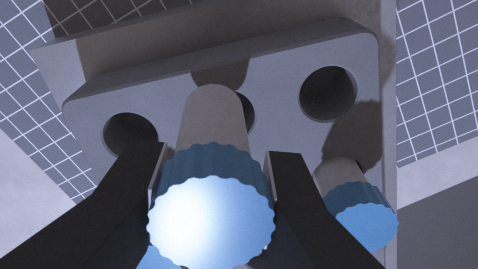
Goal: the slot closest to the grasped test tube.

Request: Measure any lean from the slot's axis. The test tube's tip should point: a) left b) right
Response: b
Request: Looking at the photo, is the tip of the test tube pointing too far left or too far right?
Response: It's pointing too far left.
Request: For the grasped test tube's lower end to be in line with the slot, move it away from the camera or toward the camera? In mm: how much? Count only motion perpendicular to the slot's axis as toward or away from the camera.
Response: Away, 9.5 mm
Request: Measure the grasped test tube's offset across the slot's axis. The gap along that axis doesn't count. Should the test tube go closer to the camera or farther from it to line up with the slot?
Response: Farther
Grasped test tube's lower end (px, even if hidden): (213, 110)
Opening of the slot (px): (226, 117)
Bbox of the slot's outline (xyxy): [198, 90, 254, 141]
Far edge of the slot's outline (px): (224, 141)
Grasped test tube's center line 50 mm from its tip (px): (212, 184)
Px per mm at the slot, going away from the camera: 1.9
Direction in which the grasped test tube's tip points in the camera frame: [-0.06, -0.48, 0.88]
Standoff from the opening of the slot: 15.0 mm
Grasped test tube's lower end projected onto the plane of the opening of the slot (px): (215, 97)
